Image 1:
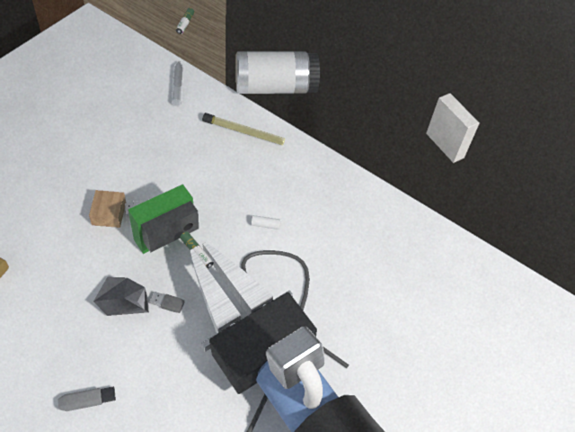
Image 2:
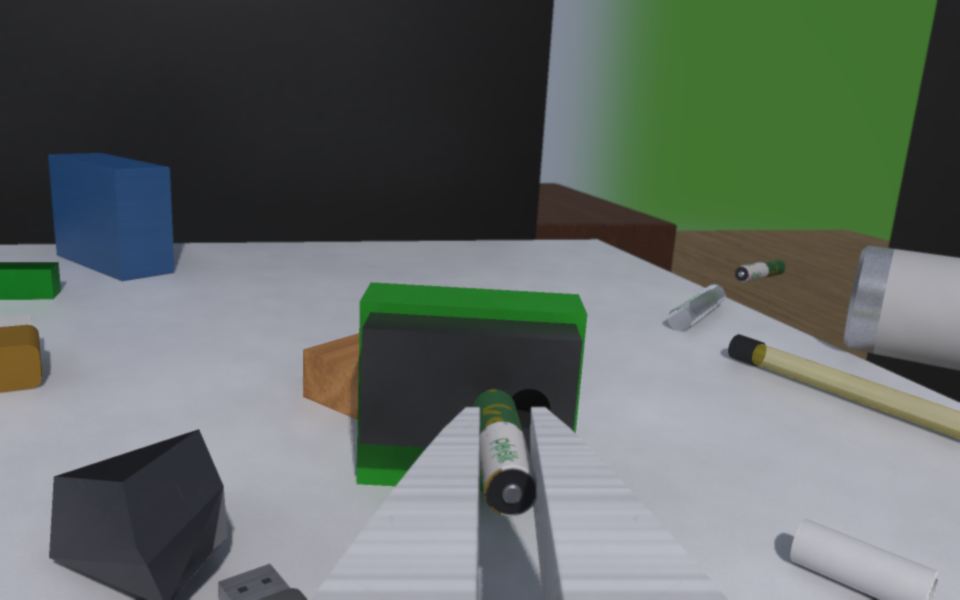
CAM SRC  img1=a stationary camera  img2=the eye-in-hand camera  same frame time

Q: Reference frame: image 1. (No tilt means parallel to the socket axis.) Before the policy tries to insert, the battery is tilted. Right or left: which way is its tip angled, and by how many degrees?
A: Left, 4 degrees
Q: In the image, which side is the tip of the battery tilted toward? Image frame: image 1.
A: Left
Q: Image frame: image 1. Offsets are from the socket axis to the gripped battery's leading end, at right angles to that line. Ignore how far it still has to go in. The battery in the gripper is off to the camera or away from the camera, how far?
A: To the camera, 6 mm.
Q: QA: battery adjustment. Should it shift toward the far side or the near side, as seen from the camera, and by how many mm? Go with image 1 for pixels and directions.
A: Far side, 6 mm
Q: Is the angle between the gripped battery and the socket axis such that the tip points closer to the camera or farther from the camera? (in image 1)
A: Farther
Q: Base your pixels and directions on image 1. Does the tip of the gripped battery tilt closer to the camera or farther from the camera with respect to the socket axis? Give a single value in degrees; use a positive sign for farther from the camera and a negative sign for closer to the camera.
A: 2
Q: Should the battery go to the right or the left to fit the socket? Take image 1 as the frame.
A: It should go to the right.
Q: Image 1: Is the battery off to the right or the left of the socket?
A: It's off to the left.
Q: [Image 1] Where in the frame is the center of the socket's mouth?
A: (188, 226)
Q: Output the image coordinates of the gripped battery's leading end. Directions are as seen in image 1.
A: (184, 235)
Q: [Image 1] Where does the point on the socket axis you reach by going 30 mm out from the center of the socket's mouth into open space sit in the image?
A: (203, 248)
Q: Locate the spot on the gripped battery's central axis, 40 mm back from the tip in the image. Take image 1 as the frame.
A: (207, 262)
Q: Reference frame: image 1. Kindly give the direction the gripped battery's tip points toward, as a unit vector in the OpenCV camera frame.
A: [-0.62, -0.64, 0.46]
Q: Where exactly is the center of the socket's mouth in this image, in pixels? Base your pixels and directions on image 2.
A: (528, 408)
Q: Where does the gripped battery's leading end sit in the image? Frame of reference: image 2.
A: (493, 409)
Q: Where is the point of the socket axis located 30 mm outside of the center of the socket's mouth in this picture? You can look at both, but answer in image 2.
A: (536, 464)
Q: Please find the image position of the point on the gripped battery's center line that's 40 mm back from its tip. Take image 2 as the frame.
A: (509, 482)
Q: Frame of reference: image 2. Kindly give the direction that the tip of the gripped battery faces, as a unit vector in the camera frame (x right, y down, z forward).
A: [-0.07, -0.21, 0.98]
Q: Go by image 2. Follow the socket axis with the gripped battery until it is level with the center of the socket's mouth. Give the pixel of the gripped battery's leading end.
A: (493, 395)
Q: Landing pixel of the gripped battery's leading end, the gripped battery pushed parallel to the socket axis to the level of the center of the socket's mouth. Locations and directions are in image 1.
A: (179, 229)
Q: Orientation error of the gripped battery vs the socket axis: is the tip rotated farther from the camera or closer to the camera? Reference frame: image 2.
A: Farther
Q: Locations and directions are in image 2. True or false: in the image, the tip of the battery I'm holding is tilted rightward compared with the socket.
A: False
